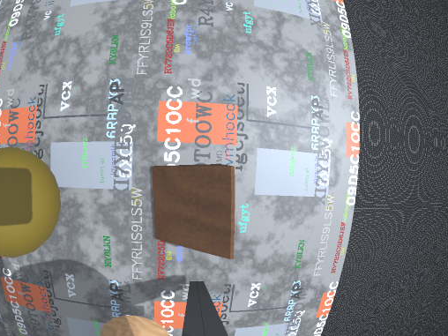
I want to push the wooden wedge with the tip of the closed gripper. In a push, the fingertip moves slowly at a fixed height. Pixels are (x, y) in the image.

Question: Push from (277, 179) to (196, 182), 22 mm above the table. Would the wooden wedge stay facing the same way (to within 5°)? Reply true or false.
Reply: false
